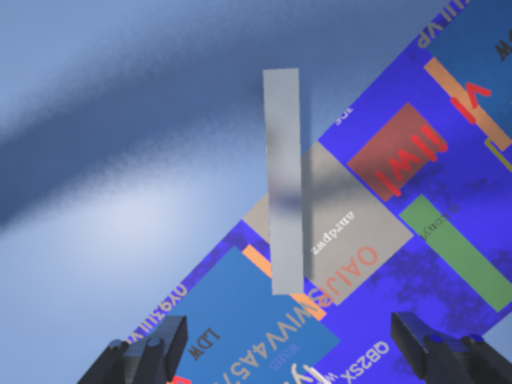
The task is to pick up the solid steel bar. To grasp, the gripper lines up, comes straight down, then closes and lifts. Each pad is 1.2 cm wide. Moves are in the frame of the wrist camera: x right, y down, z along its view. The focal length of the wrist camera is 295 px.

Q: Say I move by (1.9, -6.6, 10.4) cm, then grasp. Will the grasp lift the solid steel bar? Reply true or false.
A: true

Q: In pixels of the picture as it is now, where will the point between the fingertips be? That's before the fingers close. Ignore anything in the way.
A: (297, 186)

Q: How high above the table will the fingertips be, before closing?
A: 1.2 cm
